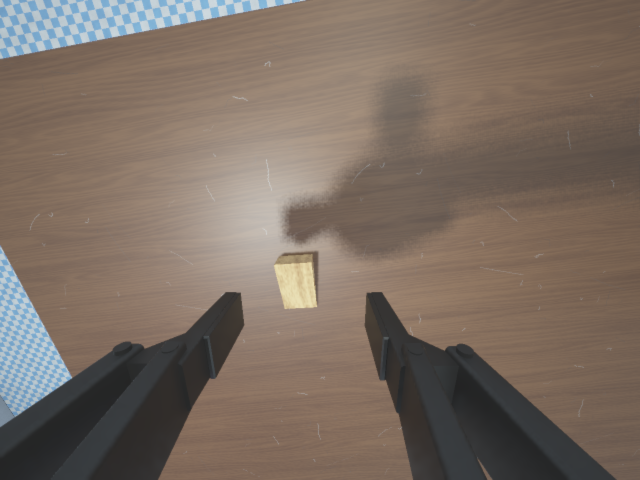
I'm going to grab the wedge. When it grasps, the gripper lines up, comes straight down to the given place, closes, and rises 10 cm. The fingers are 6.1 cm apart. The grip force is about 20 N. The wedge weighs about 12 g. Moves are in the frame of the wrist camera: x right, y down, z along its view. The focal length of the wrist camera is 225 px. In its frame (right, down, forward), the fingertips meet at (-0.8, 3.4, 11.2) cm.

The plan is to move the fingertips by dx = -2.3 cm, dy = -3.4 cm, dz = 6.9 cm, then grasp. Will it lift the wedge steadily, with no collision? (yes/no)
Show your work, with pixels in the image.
Open fingertips: (243, 240) and (319, 240)
Their height above the table: 1.9 cm
Way in: clear.
Between the pads: nothing. They close 0.9 cm to the side of it.
Answer: no

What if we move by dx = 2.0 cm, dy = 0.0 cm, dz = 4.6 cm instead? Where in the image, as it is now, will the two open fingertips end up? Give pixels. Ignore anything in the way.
(294, 289) and (381, 289)
